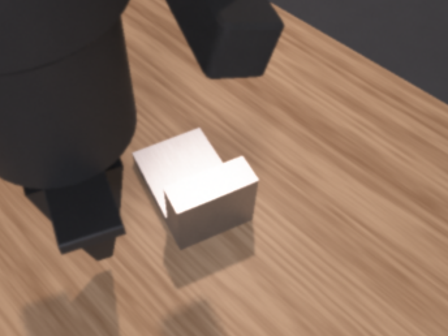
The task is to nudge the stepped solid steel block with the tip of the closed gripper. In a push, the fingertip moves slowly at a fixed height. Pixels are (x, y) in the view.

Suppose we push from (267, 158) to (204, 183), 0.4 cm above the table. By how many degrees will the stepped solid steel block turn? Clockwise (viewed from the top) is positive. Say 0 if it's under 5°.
-14
